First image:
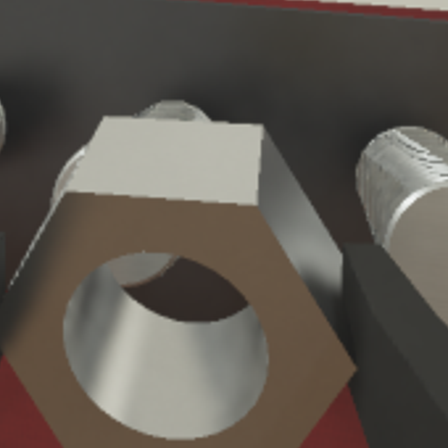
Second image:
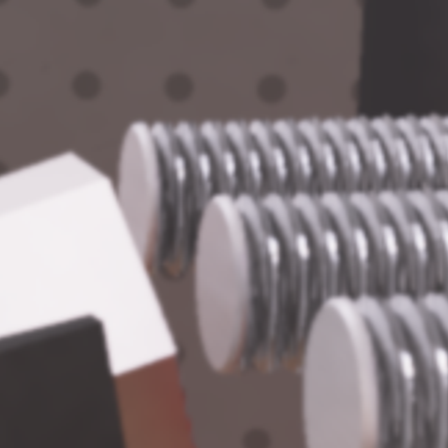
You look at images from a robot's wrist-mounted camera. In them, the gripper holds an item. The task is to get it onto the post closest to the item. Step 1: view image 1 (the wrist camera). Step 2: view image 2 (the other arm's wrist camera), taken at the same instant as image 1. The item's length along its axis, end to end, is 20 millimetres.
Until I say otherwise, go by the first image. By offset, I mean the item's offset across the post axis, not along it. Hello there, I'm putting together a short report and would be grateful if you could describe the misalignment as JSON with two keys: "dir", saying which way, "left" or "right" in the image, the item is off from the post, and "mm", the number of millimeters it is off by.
{"dir": "right", "mm": 13}
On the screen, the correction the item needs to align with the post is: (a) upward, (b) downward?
(a) upward
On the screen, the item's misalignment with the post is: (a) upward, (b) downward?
(b) downward
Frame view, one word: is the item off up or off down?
down
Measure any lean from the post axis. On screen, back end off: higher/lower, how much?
Lower, 17.9°
